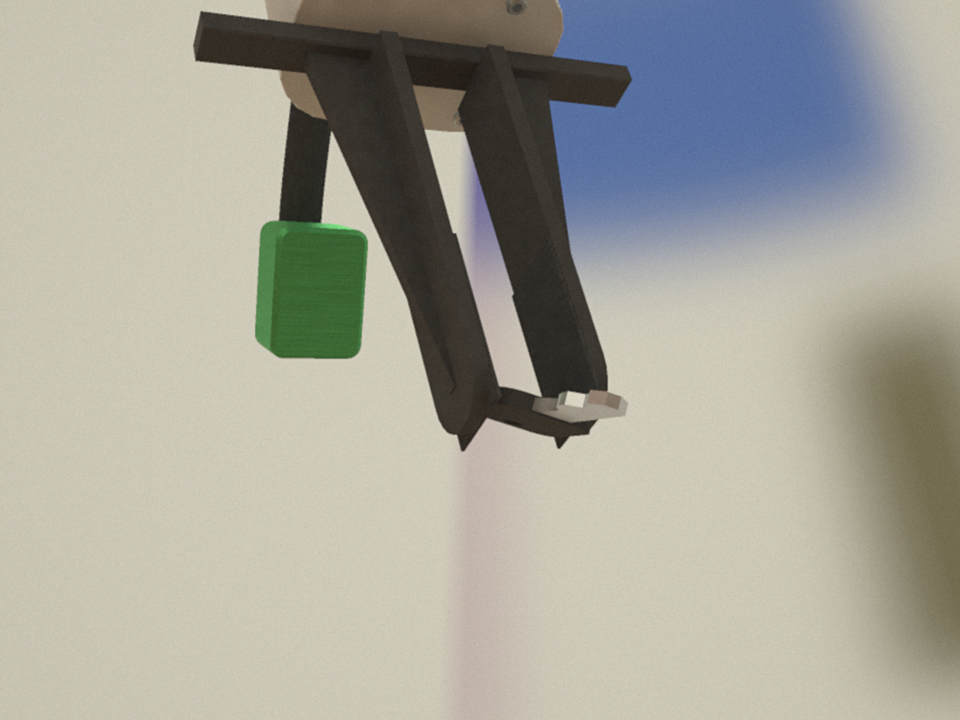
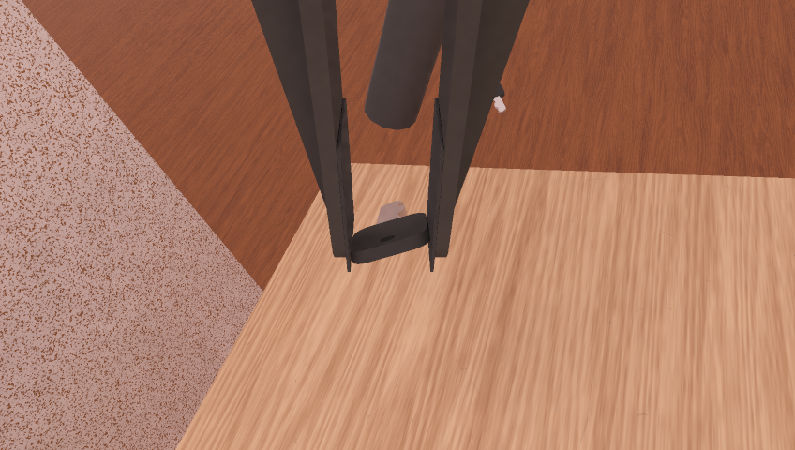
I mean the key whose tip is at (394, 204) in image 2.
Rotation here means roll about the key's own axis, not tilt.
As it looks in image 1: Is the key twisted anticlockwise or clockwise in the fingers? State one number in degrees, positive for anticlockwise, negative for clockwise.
-18
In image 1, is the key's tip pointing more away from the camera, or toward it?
Toward
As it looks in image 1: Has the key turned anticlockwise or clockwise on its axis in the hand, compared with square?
Clockwise
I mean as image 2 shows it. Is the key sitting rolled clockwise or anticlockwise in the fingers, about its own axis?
Anticlockwise
